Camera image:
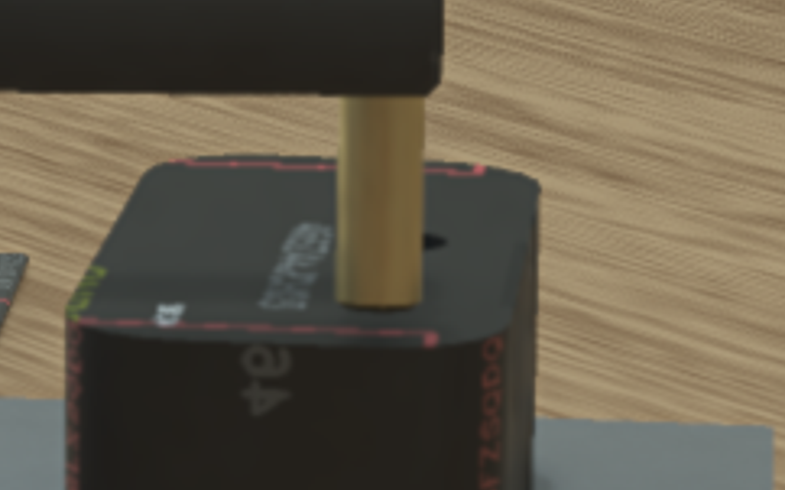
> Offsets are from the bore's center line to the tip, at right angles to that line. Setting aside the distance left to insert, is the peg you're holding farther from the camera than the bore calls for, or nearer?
Nearer
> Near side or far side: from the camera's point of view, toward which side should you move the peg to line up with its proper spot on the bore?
Far side
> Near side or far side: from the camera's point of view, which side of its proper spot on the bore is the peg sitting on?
Near side
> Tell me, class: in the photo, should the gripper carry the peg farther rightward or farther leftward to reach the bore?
It should carry it farther rightward.
